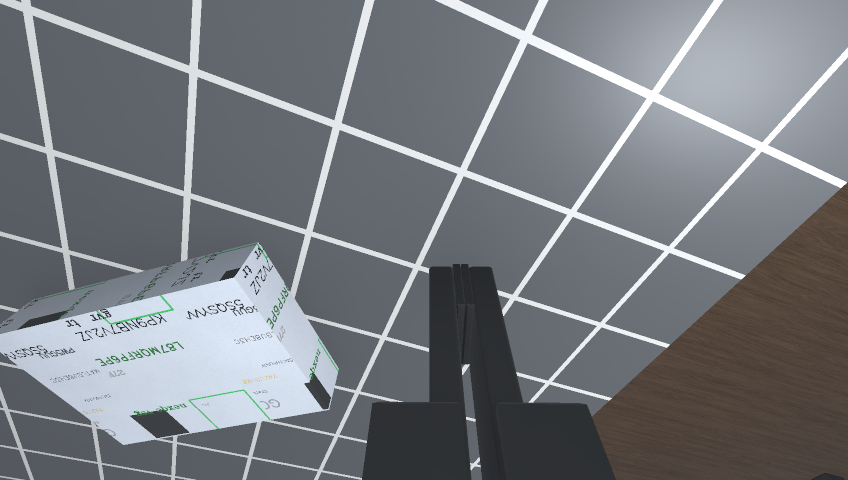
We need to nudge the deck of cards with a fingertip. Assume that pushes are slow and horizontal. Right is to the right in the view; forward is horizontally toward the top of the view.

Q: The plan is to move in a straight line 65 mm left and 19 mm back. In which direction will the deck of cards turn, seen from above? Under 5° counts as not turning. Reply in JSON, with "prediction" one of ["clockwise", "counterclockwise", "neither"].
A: {"prediction": "neither"}
